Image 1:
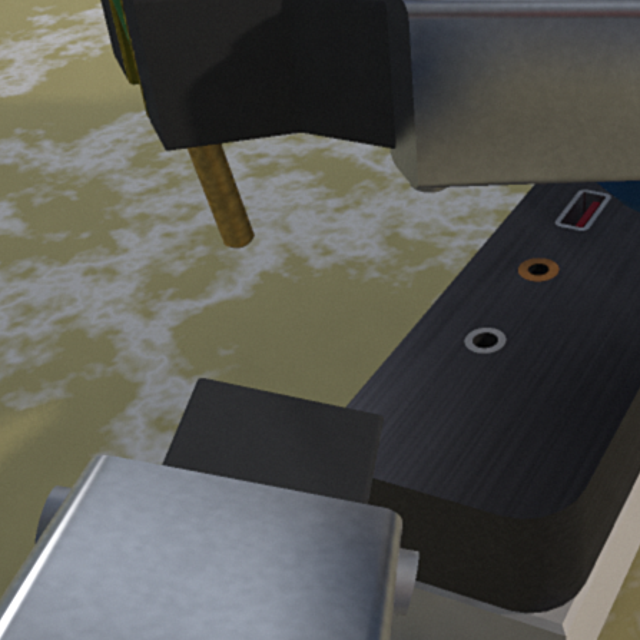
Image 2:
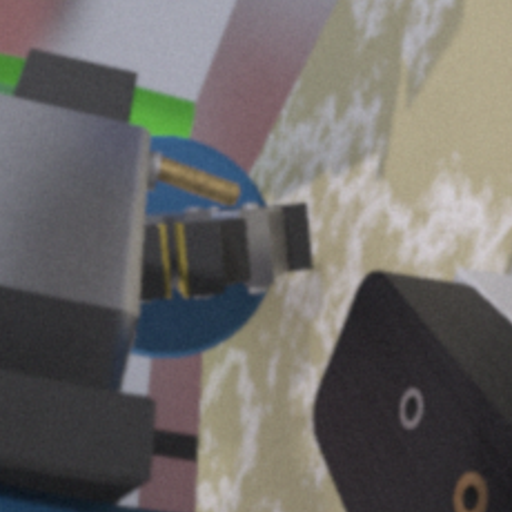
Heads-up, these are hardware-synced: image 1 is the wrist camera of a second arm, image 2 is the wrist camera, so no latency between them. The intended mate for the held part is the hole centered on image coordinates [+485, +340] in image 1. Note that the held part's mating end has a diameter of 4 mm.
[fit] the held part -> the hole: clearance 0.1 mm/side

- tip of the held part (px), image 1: (240, 242)
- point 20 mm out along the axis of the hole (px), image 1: (477, 235)
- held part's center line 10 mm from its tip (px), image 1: (215, 175)
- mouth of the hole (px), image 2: (411, 408)
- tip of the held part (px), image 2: (236, 196)
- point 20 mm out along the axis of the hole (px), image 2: (291, 397)
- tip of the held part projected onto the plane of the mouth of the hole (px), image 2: (395, 230)
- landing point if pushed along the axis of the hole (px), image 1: (282, 414)
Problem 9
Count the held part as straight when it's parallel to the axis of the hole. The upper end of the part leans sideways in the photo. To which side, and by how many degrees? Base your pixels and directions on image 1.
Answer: Left, 6.2°
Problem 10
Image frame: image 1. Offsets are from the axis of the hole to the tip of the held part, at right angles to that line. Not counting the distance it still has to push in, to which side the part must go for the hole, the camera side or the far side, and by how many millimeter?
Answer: To the far side, 10.3 mm.
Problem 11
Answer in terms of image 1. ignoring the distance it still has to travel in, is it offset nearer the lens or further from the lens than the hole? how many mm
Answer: nearer the lens, 10.3 mm
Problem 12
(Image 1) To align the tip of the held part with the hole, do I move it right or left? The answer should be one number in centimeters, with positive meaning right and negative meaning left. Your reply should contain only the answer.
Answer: 3.20
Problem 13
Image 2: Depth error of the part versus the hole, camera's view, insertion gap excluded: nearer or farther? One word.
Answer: farther
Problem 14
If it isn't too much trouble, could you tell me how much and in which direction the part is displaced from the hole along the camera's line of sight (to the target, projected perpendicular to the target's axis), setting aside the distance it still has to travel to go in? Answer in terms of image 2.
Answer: 15.7 mm away from the camera
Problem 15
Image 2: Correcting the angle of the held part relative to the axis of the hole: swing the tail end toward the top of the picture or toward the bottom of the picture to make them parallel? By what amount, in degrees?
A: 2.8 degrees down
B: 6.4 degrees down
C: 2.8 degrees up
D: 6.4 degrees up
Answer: B
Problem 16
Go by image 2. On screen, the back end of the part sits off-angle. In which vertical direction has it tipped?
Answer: Up
